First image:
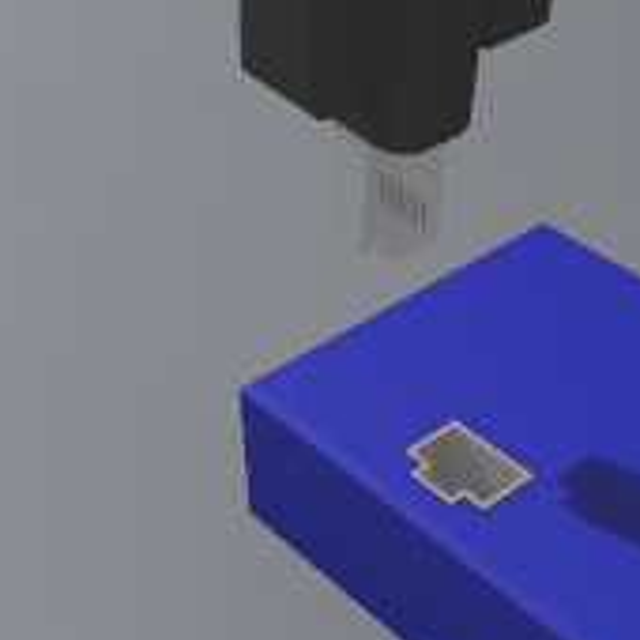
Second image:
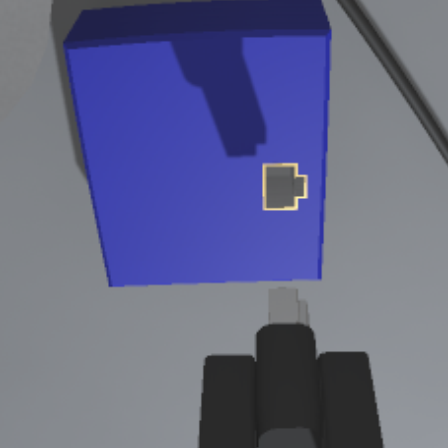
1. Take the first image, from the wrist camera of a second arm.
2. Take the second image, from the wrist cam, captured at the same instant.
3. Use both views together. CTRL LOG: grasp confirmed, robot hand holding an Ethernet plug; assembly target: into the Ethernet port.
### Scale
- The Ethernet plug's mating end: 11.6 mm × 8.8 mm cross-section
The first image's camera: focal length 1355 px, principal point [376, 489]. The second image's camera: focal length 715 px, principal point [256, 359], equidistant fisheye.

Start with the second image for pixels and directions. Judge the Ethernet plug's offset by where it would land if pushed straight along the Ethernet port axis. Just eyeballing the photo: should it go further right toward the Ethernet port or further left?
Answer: It should go further right.
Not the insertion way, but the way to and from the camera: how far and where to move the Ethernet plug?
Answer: 16.7 mm closer to the camera
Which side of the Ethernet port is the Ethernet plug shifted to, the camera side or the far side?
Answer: The far side, 16.7 mm.
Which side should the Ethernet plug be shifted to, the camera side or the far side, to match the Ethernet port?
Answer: The camera side, 16.7 mm.
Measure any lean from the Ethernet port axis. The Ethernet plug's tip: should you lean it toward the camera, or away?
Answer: toward
